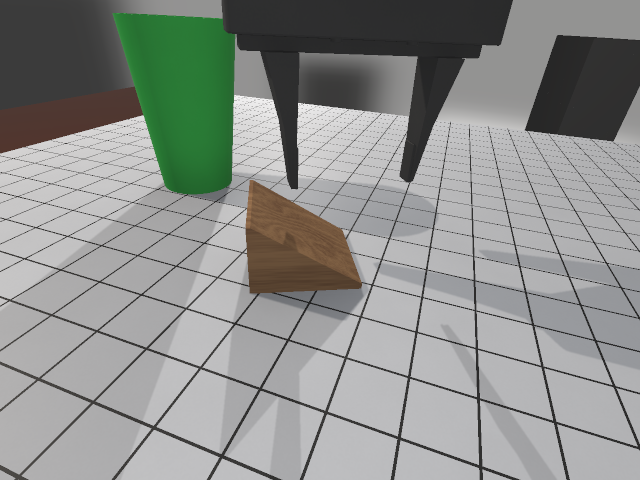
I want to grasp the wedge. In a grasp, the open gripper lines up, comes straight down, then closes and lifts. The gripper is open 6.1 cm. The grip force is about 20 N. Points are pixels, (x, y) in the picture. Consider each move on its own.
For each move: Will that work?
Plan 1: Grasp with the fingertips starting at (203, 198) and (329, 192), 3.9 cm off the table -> No
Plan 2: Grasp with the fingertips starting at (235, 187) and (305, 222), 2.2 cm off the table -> No
